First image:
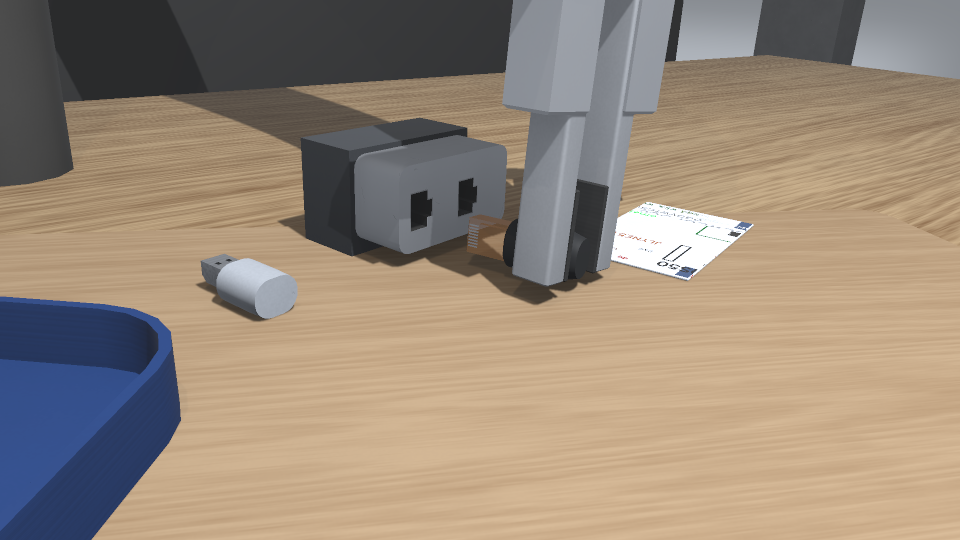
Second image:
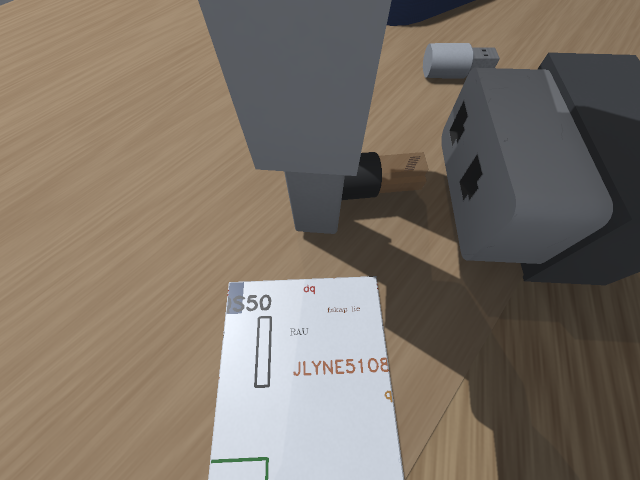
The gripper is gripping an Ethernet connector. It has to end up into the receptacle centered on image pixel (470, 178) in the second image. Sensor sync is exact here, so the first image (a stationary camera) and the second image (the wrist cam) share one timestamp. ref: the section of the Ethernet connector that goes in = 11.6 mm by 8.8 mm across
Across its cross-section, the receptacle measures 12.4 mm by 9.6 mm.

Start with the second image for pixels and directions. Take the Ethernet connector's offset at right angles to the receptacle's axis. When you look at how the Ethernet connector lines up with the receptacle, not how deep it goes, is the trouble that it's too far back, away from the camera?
Yes
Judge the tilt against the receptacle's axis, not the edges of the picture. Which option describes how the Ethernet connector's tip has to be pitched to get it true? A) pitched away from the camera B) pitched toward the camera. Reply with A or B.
B
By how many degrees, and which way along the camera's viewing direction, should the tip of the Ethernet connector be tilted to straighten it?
5.9° toward the camera
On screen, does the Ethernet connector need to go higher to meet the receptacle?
No
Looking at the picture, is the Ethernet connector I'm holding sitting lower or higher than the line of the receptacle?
higher
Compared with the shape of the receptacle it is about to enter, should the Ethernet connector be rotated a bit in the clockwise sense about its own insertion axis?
No
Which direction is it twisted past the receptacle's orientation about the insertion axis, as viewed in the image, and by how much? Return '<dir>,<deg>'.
clockwise,6.0
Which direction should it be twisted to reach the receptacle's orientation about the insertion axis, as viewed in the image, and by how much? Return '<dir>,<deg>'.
counterclockwise,6.0
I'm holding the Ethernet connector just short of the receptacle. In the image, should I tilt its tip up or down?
Down
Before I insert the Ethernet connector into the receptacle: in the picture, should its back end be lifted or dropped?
Lifted
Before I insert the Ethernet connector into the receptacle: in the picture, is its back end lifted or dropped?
Dropped
